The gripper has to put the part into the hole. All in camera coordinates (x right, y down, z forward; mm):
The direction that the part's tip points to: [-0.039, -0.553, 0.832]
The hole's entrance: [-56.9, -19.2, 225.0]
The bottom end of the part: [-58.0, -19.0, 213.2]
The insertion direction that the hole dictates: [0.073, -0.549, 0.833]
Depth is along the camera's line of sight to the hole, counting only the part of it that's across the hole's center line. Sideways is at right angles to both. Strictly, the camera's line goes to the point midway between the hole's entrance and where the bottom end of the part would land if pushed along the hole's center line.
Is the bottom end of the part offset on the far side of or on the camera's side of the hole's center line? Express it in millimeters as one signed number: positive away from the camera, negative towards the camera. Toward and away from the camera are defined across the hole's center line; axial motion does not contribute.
-5.0

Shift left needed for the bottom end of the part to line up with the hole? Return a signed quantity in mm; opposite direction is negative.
-3.9

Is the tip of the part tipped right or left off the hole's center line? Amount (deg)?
5 deg left
